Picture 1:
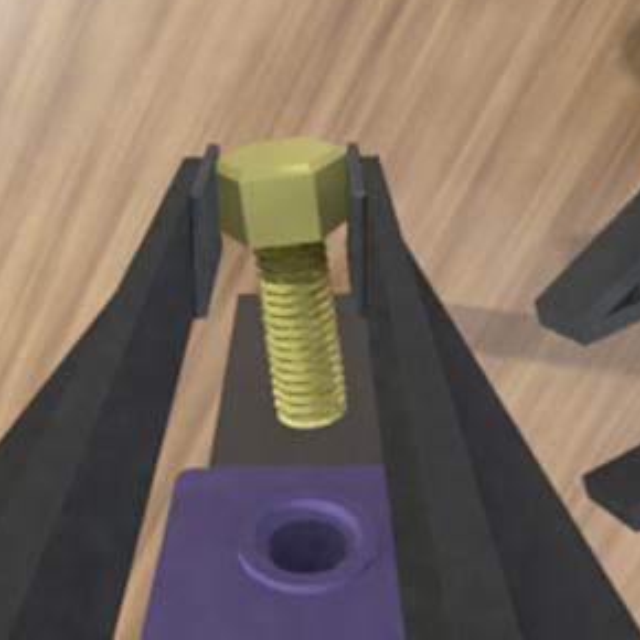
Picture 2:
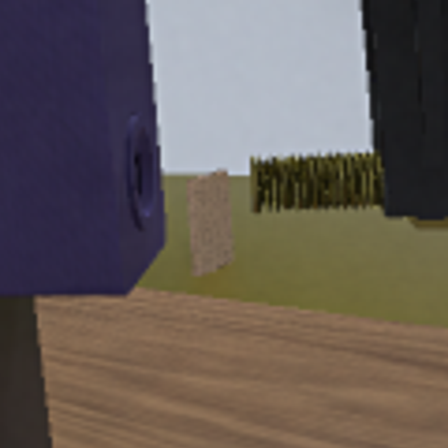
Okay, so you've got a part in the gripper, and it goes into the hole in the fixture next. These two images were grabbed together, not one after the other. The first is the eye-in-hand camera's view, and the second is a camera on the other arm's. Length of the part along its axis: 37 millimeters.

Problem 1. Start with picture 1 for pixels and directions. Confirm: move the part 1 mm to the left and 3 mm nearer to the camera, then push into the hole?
No. Tilt the part's rear end 7 degrees to the right, pivoting on its tip. Then make that move, and guide it straight in.
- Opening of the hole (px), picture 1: (307, 534)
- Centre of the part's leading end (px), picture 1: (312, 409)
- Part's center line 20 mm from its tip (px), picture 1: (293, 274)
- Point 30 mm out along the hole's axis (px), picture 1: (305, 339)
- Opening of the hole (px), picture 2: (145, 172)
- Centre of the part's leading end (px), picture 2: (251, 184)
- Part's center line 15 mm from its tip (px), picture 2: (340, 181)
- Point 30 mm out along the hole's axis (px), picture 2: (323, 163)
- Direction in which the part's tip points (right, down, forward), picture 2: [-0.98, 0.04, 0.18]
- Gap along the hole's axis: 18 mm
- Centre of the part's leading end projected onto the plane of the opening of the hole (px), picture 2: (145, 189)
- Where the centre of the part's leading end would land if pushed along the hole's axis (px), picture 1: (313, 520)
